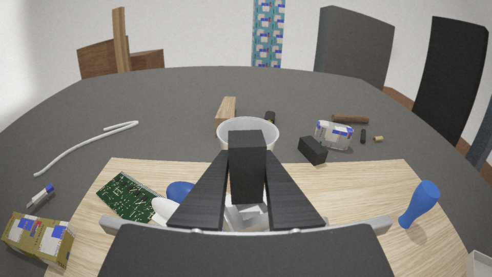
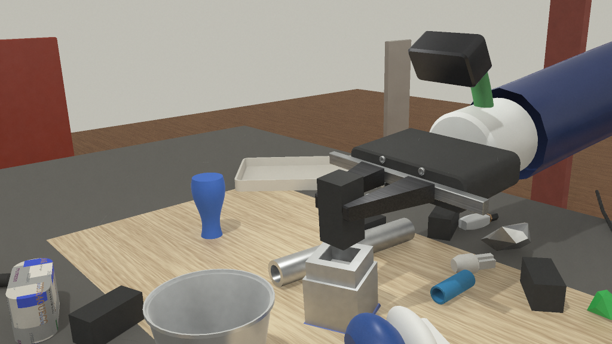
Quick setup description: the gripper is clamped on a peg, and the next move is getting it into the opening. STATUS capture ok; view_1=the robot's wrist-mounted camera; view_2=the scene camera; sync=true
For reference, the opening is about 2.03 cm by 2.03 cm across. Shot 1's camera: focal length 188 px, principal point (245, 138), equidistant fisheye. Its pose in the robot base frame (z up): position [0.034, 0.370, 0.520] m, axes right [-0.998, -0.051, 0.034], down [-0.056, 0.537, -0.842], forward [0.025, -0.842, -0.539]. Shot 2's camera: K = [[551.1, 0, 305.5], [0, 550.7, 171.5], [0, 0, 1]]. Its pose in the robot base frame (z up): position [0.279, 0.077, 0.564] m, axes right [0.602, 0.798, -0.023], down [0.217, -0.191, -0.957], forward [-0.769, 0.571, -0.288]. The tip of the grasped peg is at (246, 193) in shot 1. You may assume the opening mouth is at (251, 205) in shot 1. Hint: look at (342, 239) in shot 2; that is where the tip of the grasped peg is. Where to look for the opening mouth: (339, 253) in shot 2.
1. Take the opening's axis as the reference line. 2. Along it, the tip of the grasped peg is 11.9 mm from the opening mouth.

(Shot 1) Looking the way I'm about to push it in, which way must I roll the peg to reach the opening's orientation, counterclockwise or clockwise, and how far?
Counterclockwise, 20.2°.
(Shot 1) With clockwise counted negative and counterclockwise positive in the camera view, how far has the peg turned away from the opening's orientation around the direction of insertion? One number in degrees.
-20.2°
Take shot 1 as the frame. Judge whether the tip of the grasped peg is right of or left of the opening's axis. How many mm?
Left, 4 mm
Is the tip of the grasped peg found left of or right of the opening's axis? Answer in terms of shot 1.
Left
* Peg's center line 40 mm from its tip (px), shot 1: (246, 141)
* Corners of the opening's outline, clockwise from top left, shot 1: (232, 200), (257, 192), (270, 210), (243, 220)
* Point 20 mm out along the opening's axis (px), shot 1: (251, 185)
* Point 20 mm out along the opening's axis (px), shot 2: (338, 226)
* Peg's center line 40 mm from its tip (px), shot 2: (340, 180)
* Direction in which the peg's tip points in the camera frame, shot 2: [0.06, 0.93, 0.36]
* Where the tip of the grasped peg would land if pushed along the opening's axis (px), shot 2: (343, 256)
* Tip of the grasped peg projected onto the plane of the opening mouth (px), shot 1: (246, 204)
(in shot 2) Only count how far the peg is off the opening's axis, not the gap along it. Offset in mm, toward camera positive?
3 mm
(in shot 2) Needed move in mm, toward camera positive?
-3 mm
